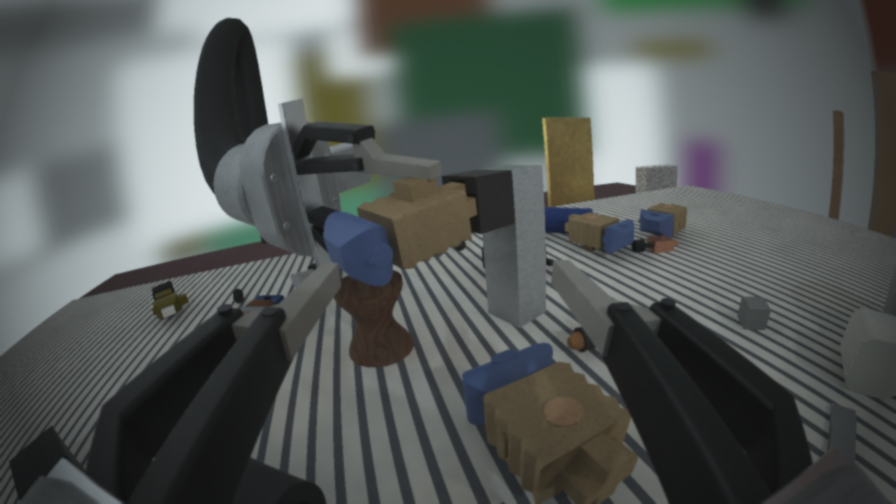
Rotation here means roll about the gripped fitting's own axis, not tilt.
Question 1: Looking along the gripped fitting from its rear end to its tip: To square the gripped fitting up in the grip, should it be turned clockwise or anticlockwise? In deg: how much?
6 degrees clockwise
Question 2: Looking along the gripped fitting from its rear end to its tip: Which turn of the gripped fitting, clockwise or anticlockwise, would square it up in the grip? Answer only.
Clockwise
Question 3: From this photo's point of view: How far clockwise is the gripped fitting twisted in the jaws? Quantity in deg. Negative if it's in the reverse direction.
-6
